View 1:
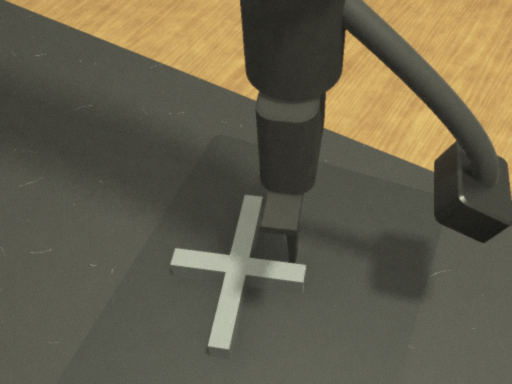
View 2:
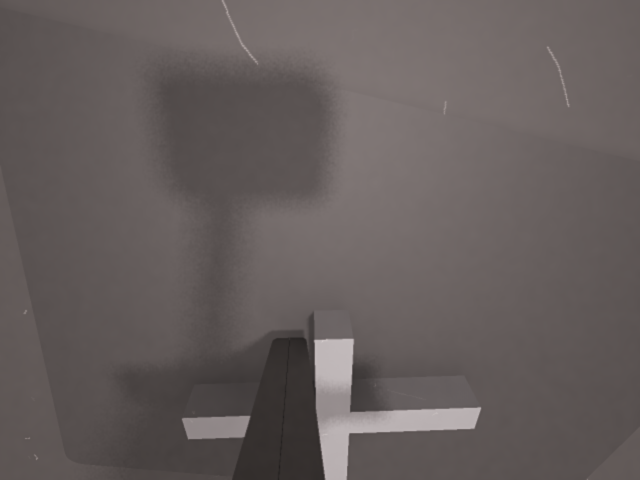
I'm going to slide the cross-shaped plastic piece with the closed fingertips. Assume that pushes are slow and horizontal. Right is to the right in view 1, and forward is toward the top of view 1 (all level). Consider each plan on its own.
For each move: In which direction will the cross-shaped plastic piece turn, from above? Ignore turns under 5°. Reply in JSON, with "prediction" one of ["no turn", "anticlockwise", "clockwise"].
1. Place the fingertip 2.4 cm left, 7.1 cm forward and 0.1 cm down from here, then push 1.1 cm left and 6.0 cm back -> {"prediction": "no turn"}
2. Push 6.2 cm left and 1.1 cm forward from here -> {"prediction": "anticlockwise"}
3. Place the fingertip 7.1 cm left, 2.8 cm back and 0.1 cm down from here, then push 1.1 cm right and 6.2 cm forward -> {"prediction": "clockwise"}
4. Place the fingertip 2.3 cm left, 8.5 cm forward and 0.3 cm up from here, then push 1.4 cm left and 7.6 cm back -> {"prediction": "no turn"}
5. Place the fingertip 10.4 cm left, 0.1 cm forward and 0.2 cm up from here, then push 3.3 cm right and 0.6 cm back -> {"prediction": "no turn"}
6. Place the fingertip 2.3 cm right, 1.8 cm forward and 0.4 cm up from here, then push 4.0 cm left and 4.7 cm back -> {"prediction": "clockwise"}
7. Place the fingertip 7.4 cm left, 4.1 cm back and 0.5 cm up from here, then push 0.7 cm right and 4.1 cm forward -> {"prediction": "clockwise"}
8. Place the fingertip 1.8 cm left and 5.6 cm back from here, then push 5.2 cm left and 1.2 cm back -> {"prediction": "clockwise"}
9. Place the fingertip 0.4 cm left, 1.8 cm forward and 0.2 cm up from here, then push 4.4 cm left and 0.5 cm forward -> {"prediction": "anticlockwise"}
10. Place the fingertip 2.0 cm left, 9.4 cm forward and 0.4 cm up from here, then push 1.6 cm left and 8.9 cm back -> {"prediction": "no turn"}
